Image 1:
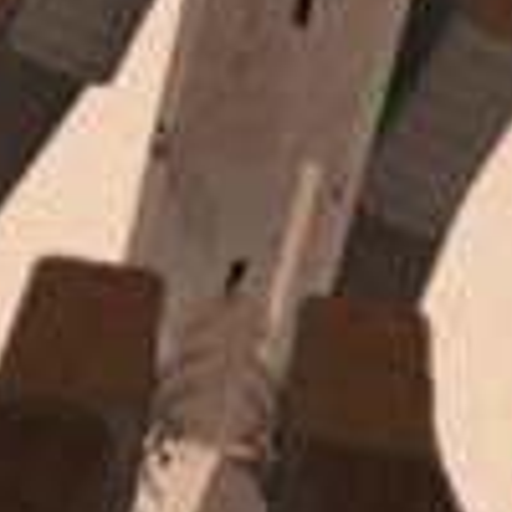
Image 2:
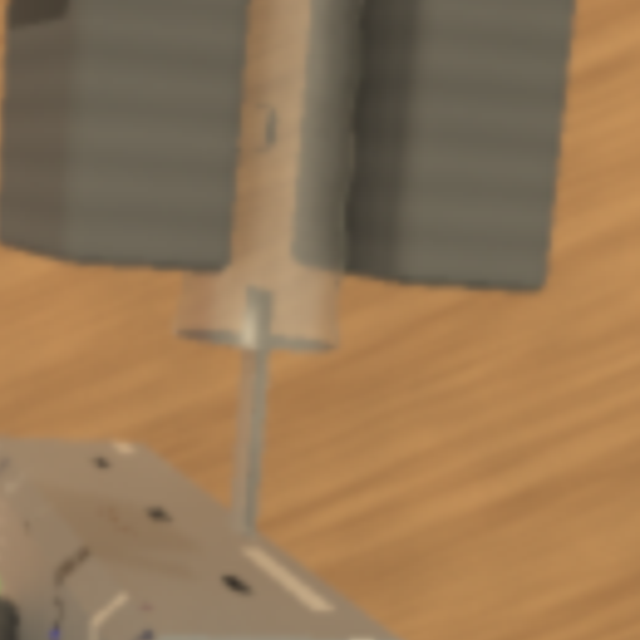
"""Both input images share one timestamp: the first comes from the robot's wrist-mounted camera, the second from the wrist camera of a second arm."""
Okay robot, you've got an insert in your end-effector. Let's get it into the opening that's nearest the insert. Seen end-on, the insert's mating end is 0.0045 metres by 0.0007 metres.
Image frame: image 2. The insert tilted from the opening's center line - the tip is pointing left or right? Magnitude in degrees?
0°
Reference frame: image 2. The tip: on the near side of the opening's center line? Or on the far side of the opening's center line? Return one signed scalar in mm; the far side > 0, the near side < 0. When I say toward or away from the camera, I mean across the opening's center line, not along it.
0
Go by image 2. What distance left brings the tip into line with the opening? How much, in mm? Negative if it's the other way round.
0
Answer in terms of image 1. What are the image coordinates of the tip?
x=232, y=302
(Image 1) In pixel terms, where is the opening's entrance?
x=233, y=285
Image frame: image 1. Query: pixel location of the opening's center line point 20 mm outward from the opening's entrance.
x=216, y=400
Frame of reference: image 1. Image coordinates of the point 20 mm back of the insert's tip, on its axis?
x=213, y=421
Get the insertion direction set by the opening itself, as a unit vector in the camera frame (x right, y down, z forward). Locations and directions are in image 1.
[0.03, -0.40, 0.92]
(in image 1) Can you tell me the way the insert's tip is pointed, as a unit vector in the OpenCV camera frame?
[0.03, -0.40, 0.92]
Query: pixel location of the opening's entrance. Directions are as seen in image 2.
x=235, y=584
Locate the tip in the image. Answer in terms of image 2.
x=241, y=531
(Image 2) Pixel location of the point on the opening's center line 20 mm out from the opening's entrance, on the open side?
x=261, y=249
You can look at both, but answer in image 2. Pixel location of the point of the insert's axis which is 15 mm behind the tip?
x=260, y=279
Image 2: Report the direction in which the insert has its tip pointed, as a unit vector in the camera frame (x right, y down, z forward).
[-0.07, 0.98, 0.19]
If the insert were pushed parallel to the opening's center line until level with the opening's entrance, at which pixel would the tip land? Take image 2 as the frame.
x=237, y=584
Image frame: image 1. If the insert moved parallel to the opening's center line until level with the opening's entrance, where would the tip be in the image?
x=234, y=285
